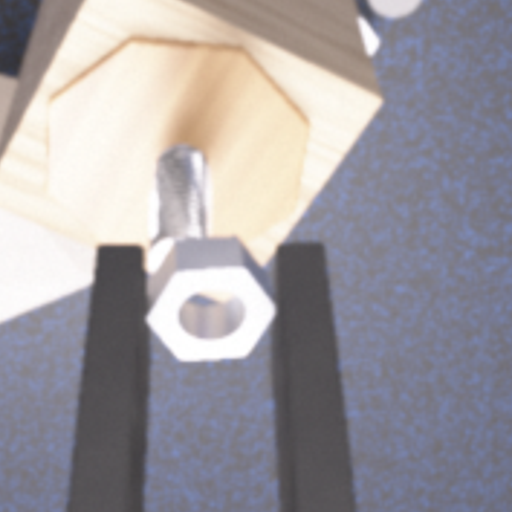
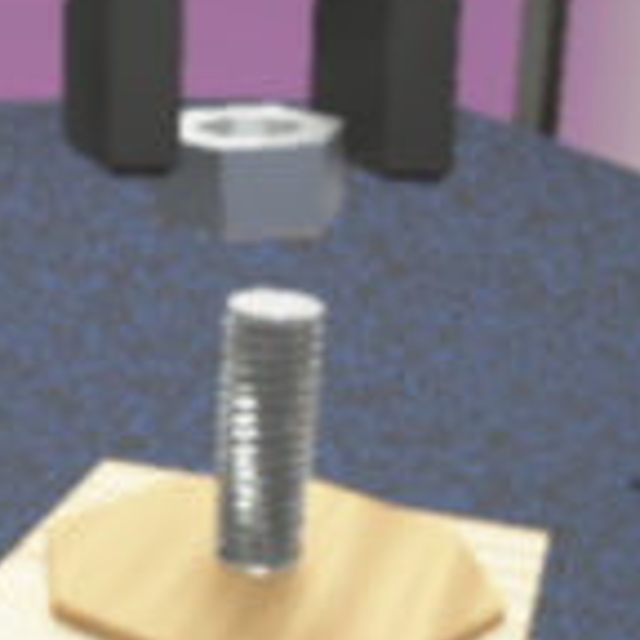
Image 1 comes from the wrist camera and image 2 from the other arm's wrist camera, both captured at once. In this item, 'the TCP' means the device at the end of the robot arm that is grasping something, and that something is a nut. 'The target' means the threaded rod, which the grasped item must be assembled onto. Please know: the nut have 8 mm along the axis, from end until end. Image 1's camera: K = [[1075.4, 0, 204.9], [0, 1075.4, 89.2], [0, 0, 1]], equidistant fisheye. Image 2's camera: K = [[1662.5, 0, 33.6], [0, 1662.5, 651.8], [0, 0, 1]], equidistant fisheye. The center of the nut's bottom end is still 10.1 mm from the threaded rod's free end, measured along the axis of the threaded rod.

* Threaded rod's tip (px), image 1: [178, 261]
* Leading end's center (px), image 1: [207, 279]
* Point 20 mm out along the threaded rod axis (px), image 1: [175, 348]
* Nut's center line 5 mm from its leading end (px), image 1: [209, 300]
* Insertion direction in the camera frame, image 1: [0.00, -0.50, 0.87]
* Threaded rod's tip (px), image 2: [275, 303]
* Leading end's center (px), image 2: [249, 214]
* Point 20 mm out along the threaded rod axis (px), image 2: [288, 104]
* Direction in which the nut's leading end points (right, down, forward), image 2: [0.05, 0.86, 0.50]
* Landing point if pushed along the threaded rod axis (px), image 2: [243, 316]
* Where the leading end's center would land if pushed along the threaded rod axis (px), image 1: [207, 238]
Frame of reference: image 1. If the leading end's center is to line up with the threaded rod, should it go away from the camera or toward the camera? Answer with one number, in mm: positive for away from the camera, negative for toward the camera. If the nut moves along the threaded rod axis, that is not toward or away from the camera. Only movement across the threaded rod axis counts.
4.9
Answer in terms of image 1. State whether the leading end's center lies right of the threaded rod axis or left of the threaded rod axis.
Right
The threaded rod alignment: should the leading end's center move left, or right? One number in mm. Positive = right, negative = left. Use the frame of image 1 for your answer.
-4.4
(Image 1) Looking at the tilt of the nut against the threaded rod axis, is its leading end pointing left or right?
Left
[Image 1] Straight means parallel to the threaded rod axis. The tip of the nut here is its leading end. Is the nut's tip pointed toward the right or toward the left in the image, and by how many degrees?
Toward the left, 4.5°
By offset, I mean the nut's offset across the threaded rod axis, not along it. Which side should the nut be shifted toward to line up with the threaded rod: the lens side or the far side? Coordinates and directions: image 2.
the far side
